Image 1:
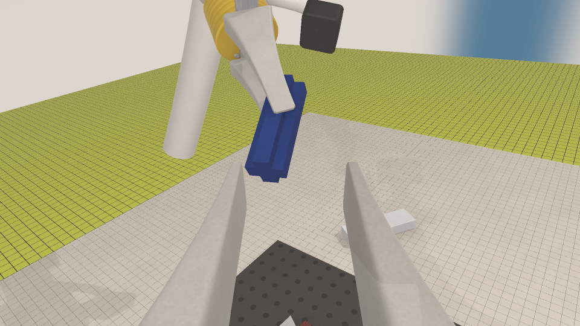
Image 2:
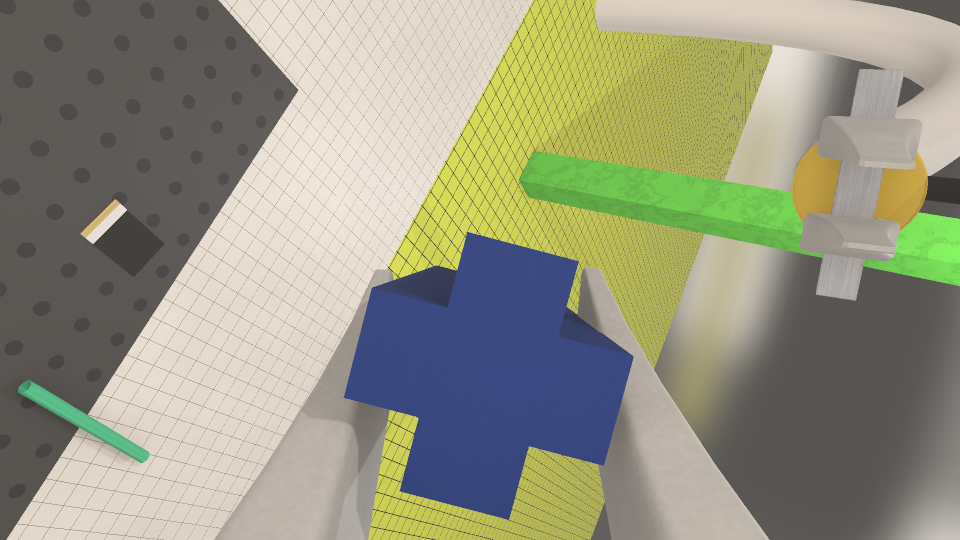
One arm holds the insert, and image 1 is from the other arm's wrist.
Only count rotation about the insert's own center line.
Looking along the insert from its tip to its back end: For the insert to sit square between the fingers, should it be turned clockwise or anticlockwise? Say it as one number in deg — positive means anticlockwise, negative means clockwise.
-15
